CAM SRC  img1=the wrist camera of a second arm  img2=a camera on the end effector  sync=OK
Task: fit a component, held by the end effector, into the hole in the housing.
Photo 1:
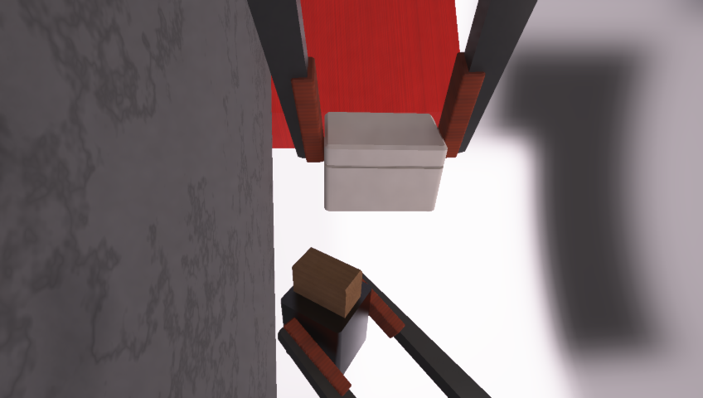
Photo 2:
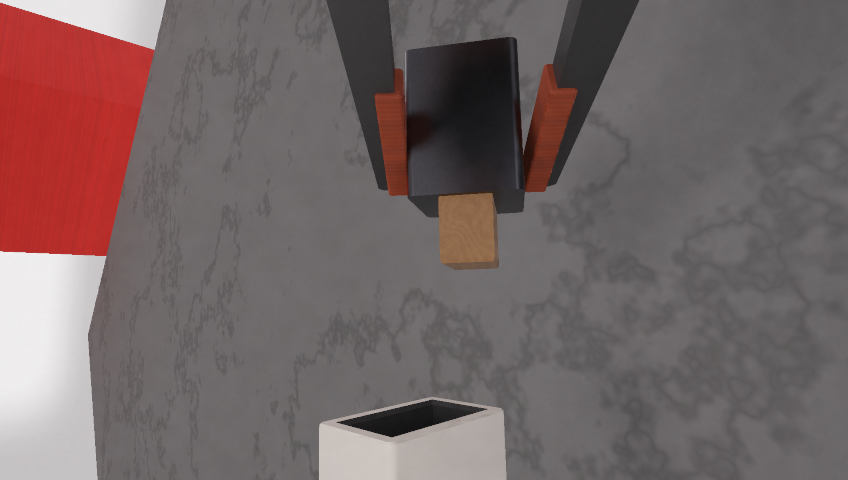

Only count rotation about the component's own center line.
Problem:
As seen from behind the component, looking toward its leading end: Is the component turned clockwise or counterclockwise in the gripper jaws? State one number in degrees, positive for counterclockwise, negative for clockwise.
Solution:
-10
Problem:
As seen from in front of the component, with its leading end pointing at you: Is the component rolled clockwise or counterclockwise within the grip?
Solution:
Counterclockwise
